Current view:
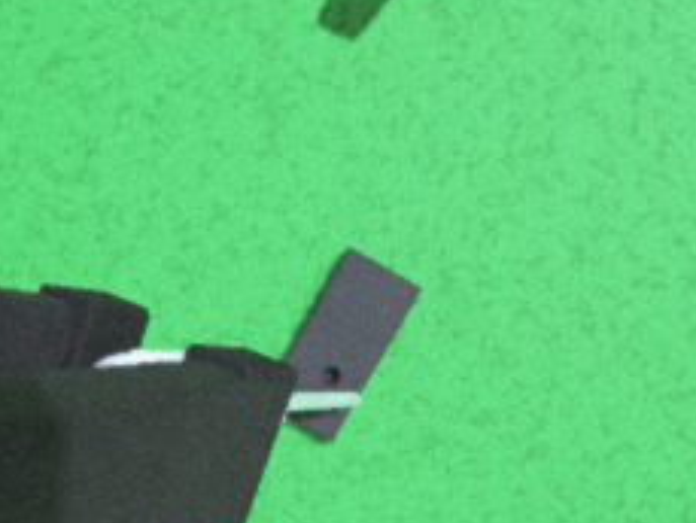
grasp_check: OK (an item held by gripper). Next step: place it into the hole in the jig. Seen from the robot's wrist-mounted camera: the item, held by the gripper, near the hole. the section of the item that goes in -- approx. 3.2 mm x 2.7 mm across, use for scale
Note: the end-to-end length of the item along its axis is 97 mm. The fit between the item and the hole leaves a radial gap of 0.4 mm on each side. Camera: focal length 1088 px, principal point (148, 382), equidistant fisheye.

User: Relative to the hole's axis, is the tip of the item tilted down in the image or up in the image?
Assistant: Down
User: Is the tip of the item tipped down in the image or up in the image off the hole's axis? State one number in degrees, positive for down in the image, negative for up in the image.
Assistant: +8
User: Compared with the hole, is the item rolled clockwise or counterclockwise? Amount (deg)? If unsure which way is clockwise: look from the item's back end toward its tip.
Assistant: Hard to tell from this view: somewhere between 4 deg clockwise and 46 deg counterclockwise. A closer look or another angle would help.
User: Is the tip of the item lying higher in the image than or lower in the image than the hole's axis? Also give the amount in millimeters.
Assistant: Lower, 3.1 mm
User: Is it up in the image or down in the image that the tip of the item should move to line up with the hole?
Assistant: Up
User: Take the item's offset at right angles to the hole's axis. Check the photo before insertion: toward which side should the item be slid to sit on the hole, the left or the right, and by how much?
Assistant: The left, 5.8 mm
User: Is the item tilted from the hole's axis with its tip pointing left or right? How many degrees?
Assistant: Right, 17 deg
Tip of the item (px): (354, 399)
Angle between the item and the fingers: 0 deg
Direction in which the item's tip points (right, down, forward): [0.50, 0.00, 0.87]
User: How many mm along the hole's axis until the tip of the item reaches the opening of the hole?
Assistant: Hard to tell from nearly end-on: roughly 3 to 27 mm. A look from the side would settle it.
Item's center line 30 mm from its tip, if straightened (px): (347, 428)
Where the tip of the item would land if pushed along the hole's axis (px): (356, 391)
